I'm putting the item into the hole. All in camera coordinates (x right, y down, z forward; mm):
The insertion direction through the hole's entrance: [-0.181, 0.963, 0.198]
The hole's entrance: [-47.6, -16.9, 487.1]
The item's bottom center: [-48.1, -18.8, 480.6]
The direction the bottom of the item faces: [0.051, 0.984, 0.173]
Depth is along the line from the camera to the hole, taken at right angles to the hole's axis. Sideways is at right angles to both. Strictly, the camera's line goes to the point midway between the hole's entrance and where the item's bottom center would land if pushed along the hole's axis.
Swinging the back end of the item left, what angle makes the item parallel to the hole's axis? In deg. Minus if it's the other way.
-13

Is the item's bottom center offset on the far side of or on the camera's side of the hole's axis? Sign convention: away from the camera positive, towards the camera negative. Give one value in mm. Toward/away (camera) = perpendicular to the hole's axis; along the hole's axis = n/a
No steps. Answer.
-6.0

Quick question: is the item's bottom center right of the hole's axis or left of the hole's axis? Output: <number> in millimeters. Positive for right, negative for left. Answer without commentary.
-1.4

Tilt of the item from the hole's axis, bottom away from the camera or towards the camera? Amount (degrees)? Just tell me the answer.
towards, 3°
